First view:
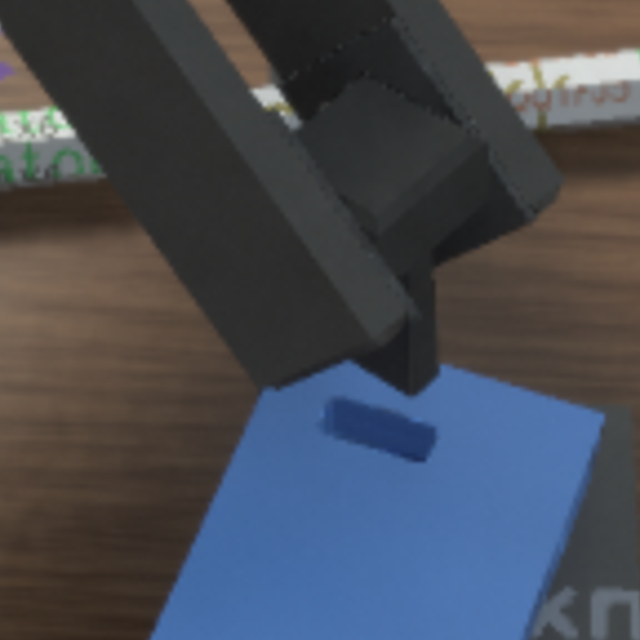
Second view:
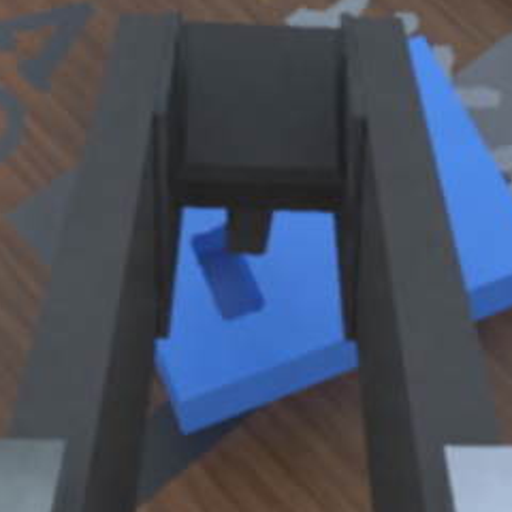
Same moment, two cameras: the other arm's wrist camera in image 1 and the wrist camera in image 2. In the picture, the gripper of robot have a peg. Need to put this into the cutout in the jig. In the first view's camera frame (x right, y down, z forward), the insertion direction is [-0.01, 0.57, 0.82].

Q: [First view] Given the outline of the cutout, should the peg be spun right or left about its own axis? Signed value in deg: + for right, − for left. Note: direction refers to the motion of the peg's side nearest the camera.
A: 23
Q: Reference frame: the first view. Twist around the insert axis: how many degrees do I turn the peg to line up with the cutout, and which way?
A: 23°, counterclockwise
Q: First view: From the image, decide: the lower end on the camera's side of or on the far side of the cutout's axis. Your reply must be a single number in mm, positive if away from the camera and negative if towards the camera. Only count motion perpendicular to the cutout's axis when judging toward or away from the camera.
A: -2.3
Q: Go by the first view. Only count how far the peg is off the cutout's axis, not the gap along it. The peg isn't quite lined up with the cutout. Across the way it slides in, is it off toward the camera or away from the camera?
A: toward
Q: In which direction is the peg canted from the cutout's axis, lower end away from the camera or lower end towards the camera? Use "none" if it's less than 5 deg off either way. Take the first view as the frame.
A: none
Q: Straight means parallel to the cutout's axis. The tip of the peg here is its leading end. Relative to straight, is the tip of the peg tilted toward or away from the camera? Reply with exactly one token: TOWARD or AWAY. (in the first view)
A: TOWARD
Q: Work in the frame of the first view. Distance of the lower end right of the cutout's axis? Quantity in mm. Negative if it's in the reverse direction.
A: -0.3
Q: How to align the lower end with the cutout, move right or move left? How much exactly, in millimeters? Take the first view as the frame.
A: 0.3 mm right
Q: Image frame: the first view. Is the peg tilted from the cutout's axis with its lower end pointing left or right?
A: Right
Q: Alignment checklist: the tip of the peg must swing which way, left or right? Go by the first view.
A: left
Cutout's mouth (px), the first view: (378, 428)
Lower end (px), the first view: (385, 361)
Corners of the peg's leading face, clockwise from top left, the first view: (329, 348), (359, 323), (442, 373), (412, 399)
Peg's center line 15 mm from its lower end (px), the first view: (377, 246)
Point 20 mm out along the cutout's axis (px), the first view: (399, 292)
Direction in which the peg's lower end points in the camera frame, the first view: [0.13, 0.61, 0.78]
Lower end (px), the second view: (246, 206)
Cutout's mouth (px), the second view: (226, 271)
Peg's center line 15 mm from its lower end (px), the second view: (254, 152)
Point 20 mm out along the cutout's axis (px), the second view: (224, 182)
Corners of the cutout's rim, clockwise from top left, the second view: (188, 236), (229, 222), (266, 306), (224, 322)
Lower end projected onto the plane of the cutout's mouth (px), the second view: (246, 262)
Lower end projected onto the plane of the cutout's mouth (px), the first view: (372, 447)
